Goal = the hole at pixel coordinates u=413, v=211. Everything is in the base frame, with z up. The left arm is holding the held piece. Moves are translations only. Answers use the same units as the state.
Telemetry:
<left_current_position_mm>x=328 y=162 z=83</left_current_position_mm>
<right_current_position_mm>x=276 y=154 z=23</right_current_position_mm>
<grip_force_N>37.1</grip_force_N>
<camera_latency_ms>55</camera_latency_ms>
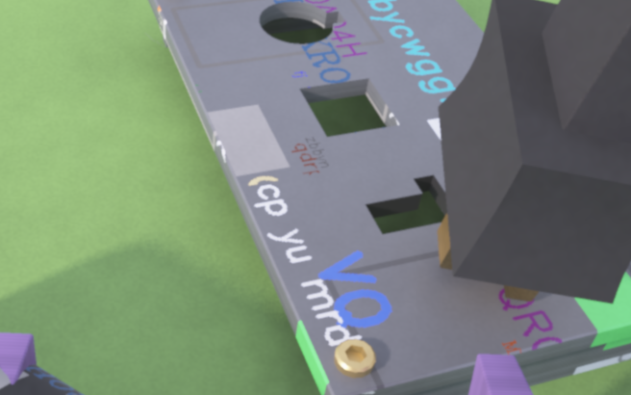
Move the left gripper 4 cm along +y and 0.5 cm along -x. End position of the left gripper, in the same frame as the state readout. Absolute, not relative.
x=323 y=202 z=83
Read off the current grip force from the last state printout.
37.1 N
